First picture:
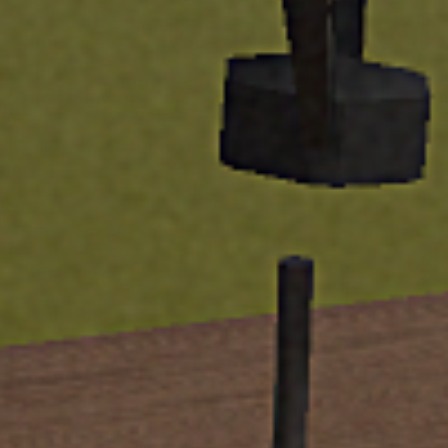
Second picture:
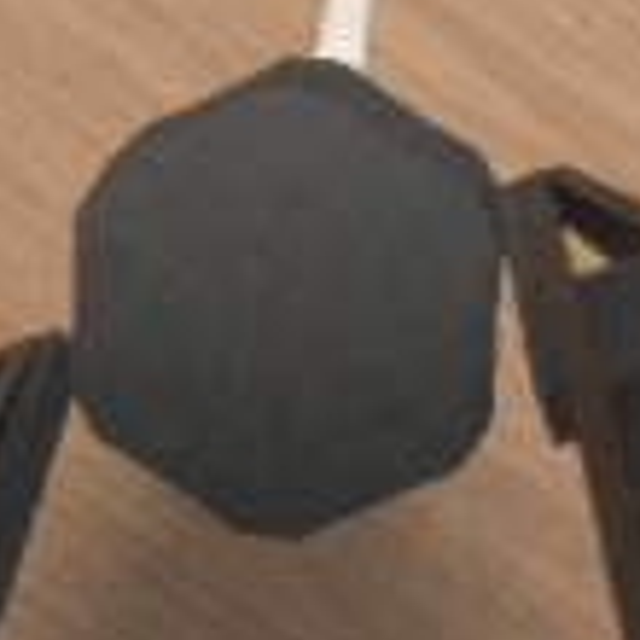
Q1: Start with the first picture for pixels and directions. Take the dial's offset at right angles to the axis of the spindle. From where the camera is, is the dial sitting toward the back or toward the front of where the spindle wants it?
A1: front

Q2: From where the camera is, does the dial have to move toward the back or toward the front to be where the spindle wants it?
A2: back

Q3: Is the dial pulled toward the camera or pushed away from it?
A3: pulled

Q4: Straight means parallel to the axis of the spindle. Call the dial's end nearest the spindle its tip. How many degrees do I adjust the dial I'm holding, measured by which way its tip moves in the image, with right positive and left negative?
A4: 3°

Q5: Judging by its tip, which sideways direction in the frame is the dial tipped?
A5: Left

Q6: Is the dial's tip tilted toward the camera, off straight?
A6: Yes.

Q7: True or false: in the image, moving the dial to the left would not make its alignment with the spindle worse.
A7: True

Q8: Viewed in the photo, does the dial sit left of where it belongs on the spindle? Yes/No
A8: No

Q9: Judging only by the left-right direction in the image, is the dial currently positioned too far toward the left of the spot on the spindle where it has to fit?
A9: No
